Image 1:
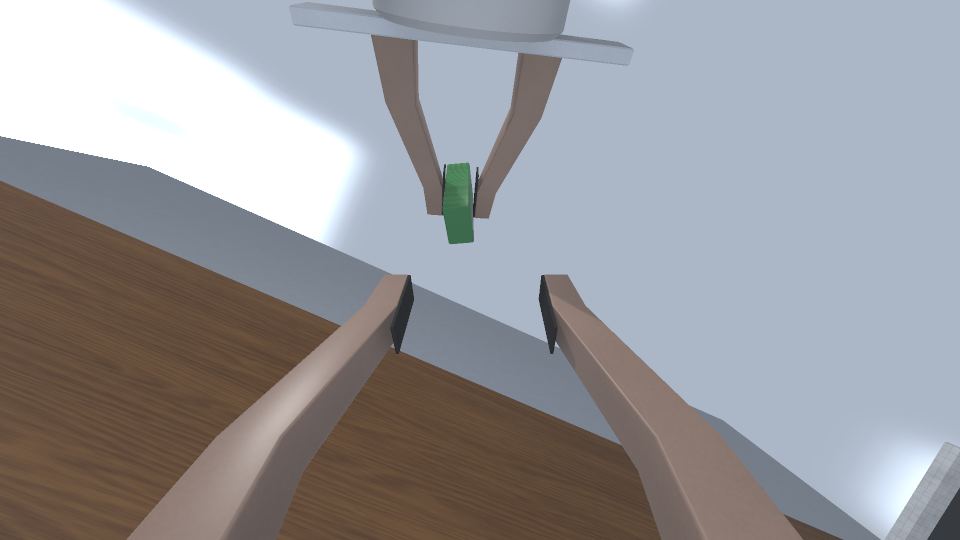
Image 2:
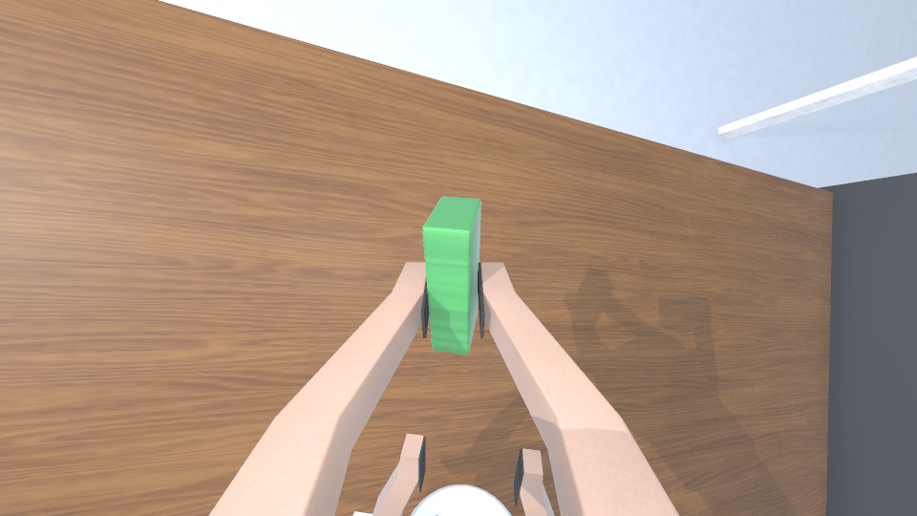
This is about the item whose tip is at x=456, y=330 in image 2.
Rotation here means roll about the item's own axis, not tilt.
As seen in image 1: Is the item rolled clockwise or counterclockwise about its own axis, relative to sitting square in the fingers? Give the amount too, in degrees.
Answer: counterclockwise, 10°
